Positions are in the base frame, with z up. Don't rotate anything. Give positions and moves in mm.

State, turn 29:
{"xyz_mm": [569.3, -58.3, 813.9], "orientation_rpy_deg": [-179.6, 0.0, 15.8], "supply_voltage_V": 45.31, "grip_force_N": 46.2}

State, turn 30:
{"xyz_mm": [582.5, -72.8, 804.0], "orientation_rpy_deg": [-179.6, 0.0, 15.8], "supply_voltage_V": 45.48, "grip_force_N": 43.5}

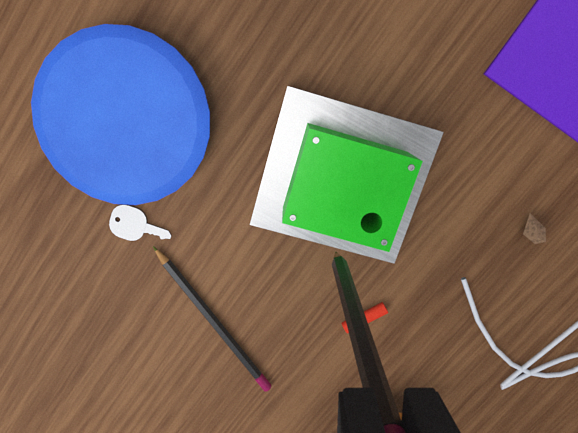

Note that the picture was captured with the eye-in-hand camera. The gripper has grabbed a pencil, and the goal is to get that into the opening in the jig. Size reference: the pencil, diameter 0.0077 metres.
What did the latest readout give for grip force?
43.5 N
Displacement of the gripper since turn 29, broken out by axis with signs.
[13.2, -14.5, -9.9]
